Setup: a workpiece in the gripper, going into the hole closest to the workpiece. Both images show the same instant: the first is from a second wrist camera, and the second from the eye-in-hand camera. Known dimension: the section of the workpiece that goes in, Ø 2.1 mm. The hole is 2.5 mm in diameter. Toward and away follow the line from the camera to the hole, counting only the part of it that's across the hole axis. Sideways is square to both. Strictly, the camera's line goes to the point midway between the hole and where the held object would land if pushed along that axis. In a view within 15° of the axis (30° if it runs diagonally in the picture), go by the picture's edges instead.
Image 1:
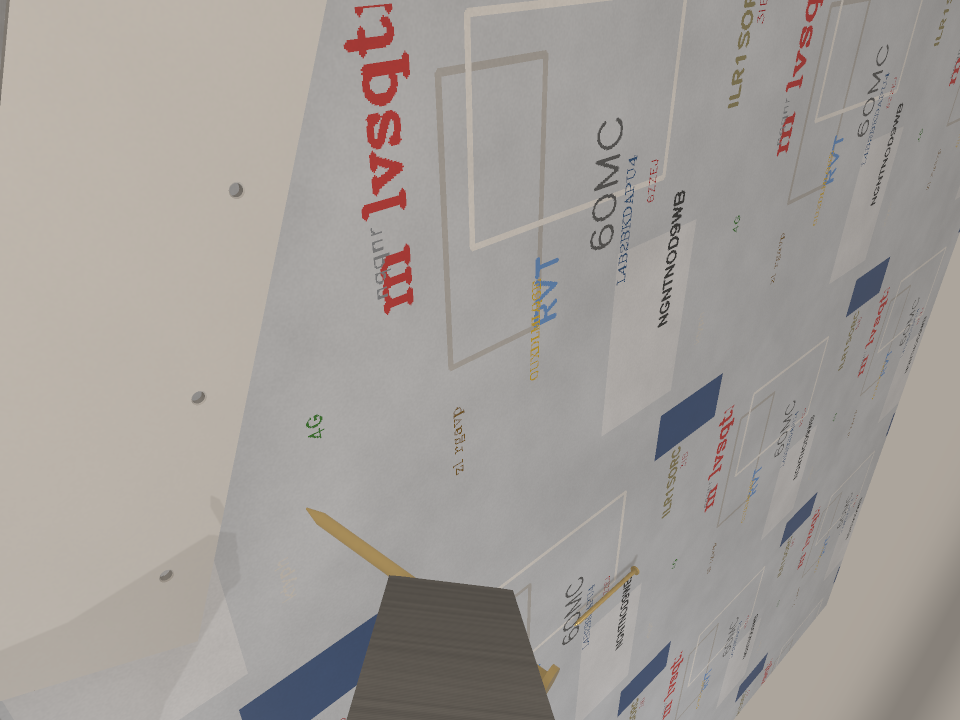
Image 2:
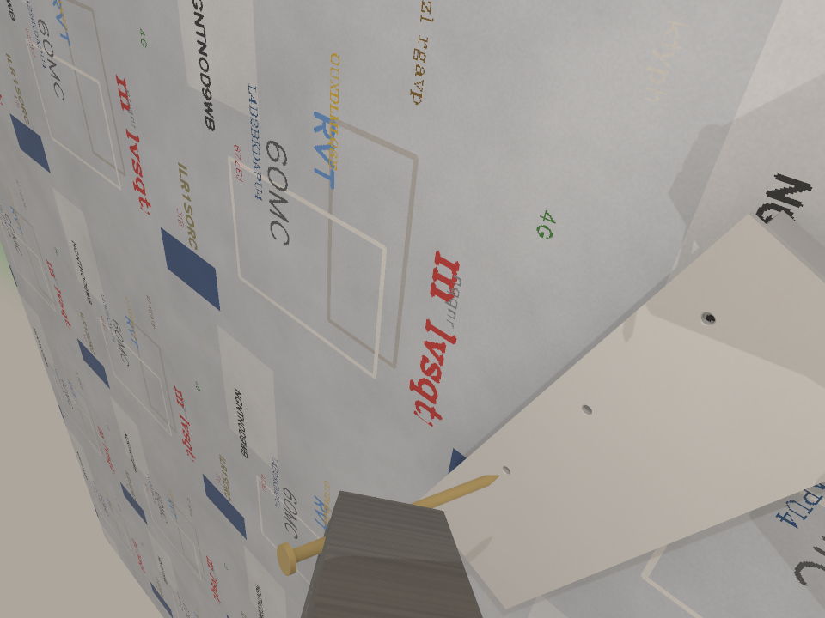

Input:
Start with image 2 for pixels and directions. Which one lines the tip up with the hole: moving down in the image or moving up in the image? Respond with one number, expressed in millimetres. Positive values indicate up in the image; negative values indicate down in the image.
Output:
-2.8
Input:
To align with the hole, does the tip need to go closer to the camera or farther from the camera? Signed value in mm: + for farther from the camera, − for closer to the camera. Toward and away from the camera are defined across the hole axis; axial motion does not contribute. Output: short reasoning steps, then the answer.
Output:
Image 2: tip at [498, 475], hole at [586, 410]
Image 1: tip at [306, 508], hole at [199, 398]
Let g be the gap along the axis, d the offset away from image 2's camera, and s the offset downward in image 2
s ≈ -2.8 mm
In image 2 it looks 21.2 mm out along the axis: 0.69 g + 0.72 d + 0.01 s = 21.2
In image 1 it looks 24.0 mm out along the axis: 0.58 g - 0.6 d - 0.56 s = 24.0
Solving: g = 34.7 mm, d = -3.8 mm
So: +3.8
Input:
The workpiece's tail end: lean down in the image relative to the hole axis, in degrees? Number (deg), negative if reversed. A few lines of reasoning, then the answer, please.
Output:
Tip at [498, 475]
30 mm back along its center line: [371, 525]
If it were straight, that would be at [391, 576]
The difference has a component of 50.2 px up in the image
At about 6.22 px/mm, that's 50.2 / 6.22 = 8.1 mm
Its tail end leans asin(8.1 / 30) = 16° that way, so its tip points down in the image
So: -16
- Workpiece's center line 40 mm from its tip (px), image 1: [514, 657]
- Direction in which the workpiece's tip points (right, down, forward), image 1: [-0.81, -0.44, 0.38]
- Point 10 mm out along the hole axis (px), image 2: [564, 431]
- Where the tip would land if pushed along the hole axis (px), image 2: [586, 392]
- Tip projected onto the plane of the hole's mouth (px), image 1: [211, 416]
